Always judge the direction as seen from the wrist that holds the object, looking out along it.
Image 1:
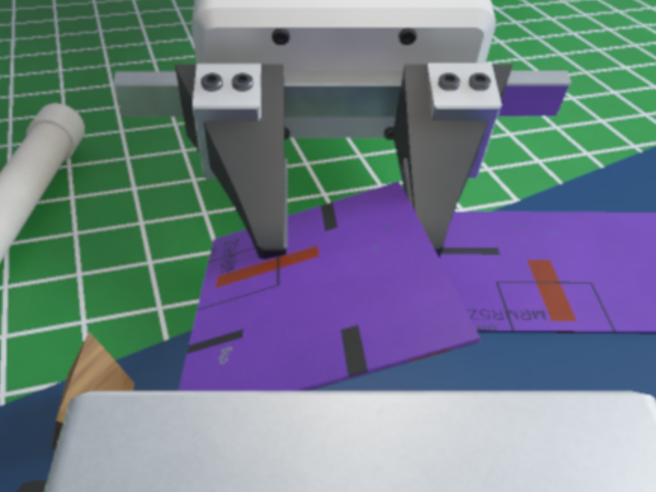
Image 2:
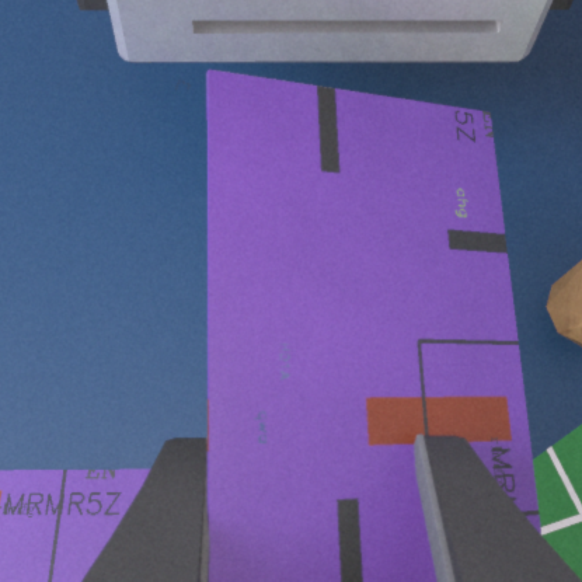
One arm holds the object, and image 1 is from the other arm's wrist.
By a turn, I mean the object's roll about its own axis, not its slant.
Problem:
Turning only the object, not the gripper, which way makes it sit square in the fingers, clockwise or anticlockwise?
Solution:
anticlockwise
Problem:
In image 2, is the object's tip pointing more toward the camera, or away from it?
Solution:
away
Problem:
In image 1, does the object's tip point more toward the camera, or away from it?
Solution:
toward
